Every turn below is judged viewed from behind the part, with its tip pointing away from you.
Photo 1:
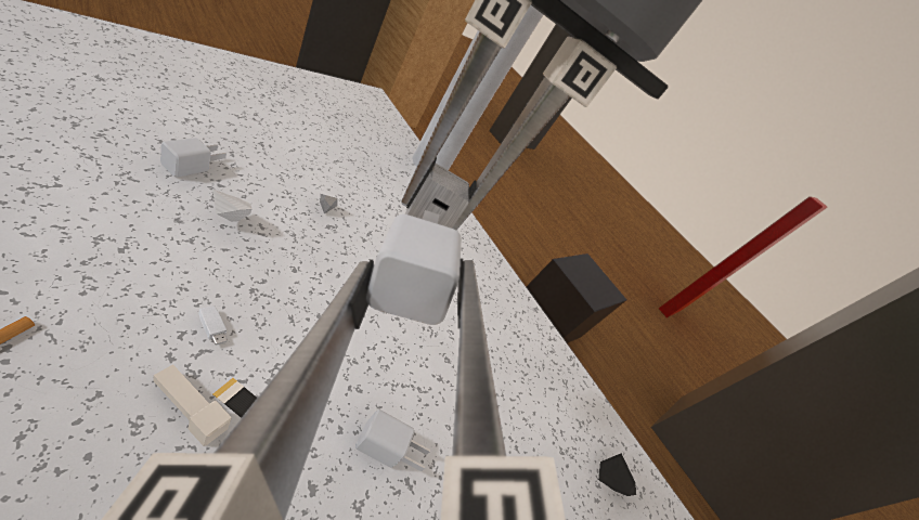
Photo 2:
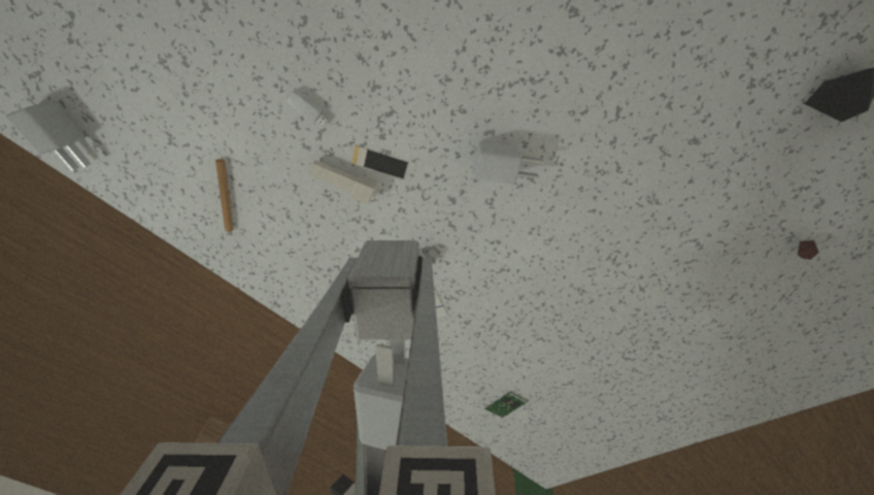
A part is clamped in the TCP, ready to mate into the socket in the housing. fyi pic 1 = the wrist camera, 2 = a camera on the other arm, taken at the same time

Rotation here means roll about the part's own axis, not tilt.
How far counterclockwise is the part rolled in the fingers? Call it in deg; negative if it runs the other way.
-20
